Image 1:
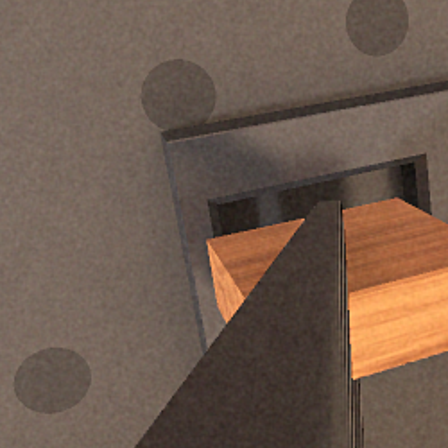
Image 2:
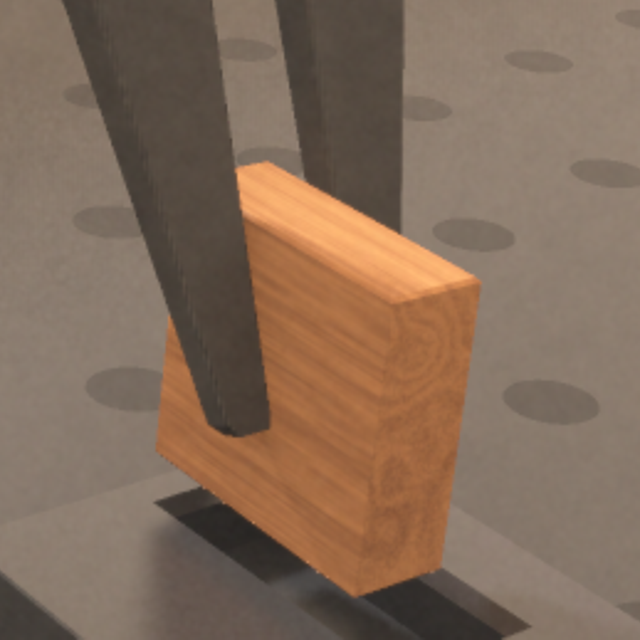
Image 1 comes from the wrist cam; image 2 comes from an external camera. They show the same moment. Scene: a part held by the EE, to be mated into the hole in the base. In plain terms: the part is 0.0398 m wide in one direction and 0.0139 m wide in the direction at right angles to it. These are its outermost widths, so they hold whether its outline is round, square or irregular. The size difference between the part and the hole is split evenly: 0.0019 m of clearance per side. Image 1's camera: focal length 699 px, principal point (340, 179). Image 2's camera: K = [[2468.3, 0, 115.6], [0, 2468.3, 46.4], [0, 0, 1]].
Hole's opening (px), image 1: (328, 224)
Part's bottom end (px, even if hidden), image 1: (309, 249)
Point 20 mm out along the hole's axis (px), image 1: (364, 255)
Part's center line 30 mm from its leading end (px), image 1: (368, 304)
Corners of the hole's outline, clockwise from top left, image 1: (218, 207), (418, 163), (425, 240), (233, 289)
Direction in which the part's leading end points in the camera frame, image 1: [-0.36, -0.20, 0.91]
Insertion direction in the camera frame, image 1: [-0.34, -0.22, 0.91]
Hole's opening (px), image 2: (335, 562)
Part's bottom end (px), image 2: (292, 511)
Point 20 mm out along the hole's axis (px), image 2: (349, 419)
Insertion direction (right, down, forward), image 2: [-0.06, 0.94, 0.32]
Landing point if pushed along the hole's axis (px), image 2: (289, 545)
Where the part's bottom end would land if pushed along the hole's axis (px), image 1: (302, 242)
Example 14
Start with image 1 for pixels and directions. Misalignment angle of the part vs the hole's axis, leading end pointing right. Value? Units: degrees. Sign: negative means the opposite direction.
-1
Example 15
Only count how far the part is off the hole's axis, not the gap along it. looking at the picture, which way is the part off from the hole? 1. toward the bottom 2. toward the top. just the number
1
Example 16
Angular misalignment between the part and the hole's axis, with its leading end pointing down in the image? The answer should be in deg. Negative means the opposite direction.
+1
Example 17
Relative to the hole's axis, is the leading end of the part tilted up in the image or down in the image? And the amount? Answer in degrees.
Down, 1°
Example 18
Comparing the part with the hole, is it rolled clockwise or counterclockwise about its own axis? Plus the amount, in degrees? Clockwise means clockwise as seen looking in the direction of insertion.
Clockwise, 1°
